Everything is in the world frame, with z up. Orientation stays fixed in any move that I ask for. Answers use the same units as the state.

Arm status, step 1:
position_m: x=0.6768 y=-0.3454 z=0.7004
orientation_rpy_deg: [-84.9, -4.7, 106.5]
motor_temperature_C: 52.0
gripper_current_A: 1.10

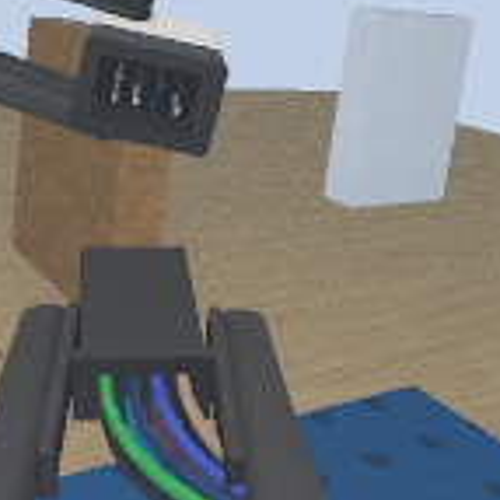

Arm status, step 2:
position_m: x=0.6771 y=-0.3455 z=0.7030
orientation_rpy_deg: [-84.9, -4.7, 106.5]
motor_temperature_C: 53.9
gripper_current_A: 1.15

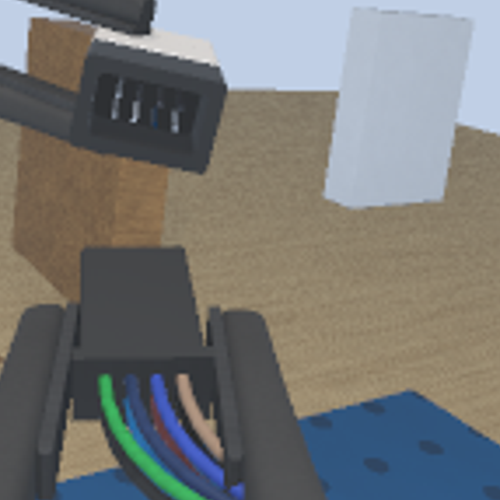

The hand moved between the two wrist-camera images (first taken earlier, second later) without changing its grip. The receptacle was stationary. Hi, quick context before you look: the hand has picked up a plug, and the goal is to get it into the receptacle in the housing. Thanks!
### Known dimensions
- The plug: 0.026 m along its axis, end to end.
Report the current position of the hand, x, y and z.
x=0.6771 y=-0.3455 z=0.7030
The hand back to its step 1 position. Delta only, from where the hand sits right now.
x=-0.0003 y=0.0001 z=-0.0026
